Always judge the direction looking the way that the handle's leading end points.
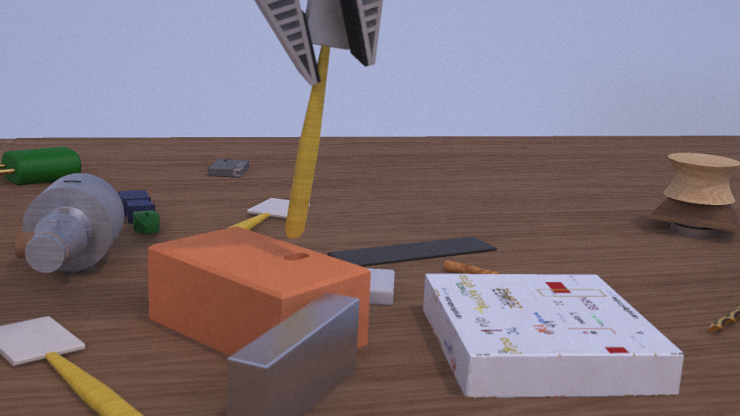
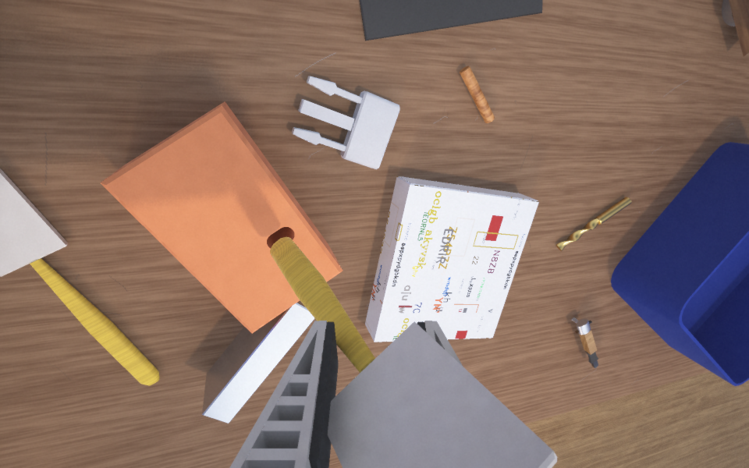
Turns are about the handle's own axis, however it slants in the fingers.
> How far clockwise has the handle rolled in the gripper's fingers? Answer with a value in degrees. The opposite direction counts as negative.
-33.6
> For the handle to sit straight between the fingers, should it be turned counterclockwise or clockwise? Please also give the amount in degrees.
Clockwise, 33.6°
